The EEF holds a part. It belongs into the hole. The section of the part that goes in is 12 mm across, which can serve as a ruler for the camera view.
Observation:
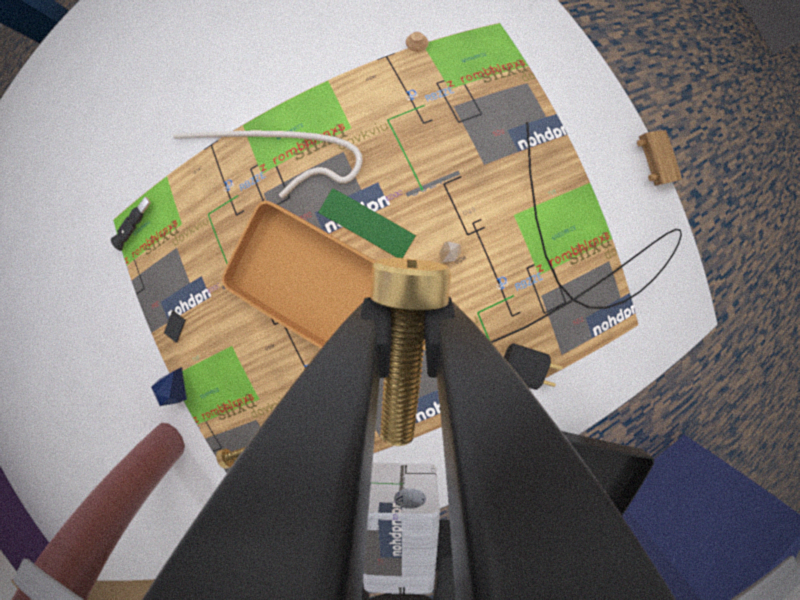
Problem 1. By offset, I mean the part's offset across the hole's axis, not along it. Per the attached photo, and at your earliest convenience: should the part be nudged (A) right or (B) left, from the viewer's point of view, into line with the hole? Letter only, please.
A

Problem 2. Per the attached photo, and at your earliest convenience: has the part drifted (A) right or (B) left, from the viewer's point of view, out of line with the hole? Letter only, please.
B

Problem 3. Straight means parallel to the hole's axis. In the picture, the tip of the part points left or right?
left

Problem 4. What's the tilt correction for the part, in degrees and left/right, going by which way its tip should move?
5° right

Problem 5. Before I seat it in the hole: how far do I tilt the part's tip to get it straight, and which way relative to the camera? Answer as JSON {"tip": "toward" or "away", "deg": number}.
{"tip": "toward", "deg": 6}

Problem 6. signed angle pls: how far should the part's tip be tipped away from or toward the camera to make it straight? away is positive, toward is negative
-6°

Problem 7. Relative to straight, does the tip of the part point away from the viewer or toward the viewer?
away

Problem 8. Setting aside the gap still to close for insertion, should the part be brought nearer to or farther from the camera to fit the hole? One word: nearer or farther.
nearer

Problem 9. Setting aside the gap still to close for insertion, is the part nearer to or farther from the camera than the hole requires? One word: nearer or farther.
farther

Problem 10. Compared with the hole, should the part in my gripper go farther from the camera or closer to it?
It should go closer to the camera.
